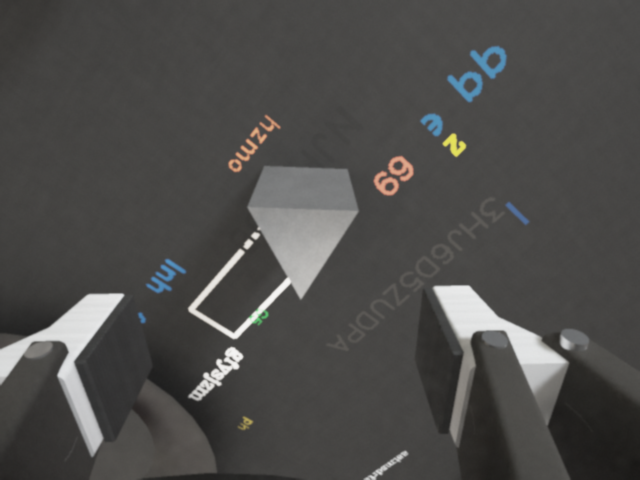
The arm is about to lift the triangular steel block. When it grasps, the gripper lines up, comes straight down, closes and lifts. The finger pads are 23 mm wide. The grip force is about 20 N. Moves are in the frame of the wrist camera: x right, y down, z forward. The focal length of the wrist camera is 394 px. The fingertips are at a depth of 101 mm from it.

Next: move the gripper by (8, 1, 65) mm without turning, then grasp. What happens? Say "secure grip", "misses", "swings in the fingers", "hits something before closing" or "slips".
misses
